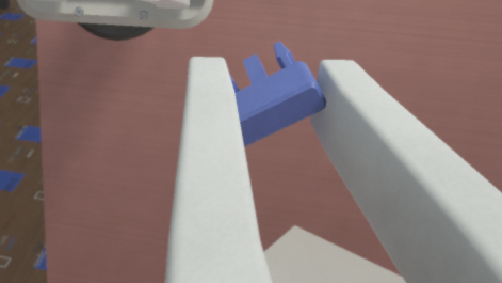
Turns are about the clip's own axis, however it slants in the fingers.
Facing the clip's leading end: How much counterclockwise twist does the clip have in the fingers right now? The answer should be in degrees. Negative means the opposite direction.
-32
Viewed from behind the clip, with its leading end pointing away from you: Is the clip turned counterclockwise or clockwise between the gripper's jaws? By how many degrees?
32° counterclockwise
